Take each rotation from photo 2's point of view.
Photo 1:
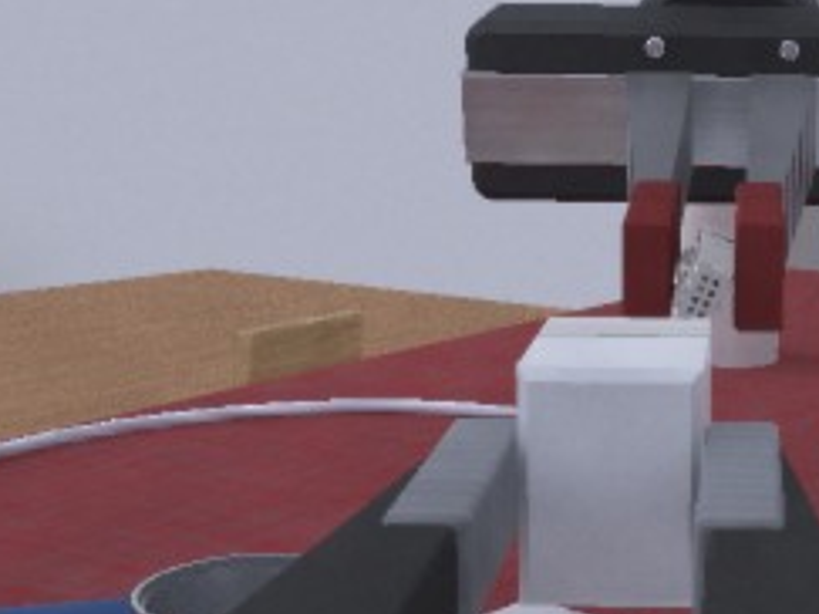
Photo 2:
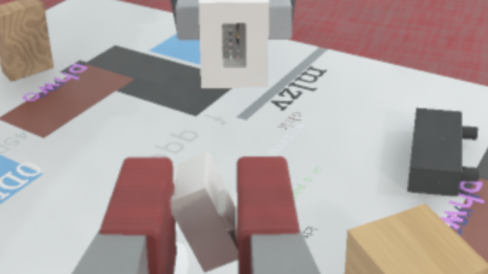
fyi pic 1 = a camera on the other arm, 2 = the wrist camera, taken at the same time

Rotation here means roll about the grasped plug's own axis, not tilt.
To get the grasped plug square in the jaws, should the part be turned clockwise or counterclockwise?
Clockwise

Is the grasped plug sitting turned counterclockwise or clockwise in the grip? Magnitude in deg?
Counterclockwise, 24°
